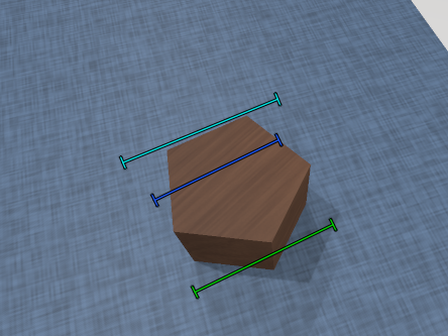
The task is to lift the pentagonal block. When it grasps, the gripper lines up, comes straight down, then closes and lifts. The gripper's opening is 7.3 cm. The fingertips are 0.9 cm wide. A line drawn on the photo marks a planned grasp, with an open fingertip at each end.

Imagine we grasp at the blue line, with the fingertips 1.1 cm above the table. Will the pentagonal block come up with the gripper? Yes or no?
Yes
